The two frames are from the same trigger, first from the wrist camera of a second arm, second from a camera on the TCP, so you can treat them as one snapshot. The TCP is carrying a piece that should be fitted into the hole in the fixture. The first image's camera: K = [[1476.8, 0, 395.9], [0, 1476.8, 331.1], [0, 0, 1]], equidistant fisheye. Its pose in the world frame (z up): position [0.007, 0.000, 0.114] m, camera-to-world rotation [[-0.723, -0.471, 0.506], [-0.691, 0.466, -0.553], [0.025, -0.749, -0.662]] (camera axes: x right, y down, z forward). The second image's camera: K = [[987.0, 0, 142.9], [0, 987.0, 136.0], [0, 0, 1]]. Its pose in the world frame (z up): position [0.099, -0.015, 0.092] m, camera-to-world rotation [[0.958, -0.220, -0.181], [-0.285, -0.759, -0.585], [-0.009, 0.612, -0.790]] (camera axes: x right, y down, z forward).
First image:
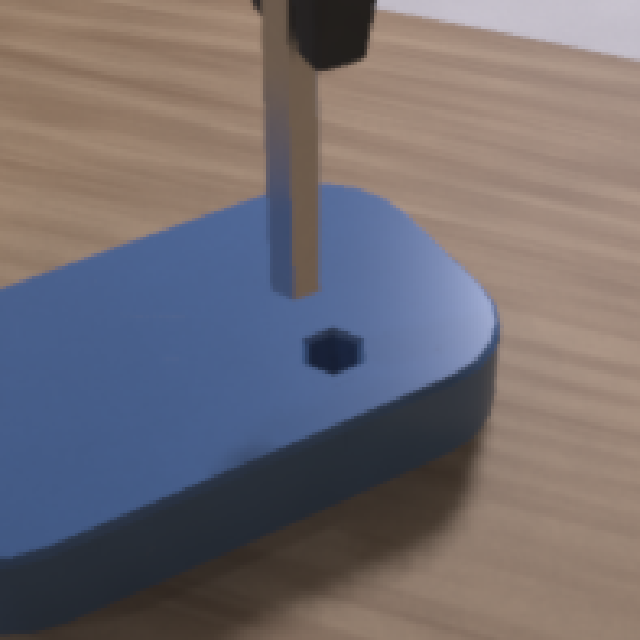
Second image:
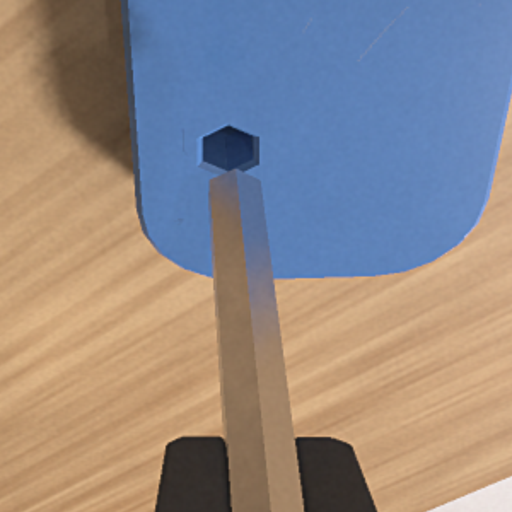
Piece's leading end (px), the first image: (295, 284)
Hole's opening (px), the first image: (333, 350)
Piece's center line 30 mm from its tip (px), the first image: (290, 15)
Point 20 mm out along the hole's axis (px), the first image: (332, 194)
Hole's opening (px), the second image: (228, 151)
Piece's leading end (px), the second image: (233, 188)
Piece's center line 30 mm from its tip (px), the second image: (261, 472)
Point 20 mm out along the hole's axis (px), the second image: (241, 293)
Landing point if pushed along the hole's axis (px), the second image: (227, 119)
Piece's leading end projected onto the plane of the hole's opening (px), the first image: (298, 365)

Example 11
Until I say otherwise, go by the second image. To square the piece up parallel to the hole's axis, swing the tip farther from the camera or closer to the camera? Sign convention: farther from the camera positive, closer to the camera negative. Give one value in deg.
0.0

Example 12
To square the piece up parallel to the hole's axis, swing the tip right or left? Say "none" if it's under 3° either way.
none

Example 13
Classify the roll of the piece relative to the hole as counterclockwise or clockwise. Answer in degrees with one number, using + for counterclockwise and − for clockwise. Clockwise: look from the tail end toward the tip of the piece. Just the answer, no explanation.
-3.3

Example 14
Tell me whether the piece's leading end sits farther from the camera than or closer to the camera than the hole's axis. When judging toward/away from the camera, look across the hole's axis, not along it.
Closer

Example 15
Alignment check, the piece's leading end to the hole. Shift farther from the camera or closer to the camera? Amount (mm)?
Farther, 4.3 mm

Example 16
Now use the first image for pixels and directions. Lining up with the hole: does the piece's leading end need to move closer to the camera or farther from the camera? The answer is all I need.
Farther

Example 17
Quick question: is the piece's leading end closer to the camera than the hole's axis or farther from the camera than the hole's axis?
Closer
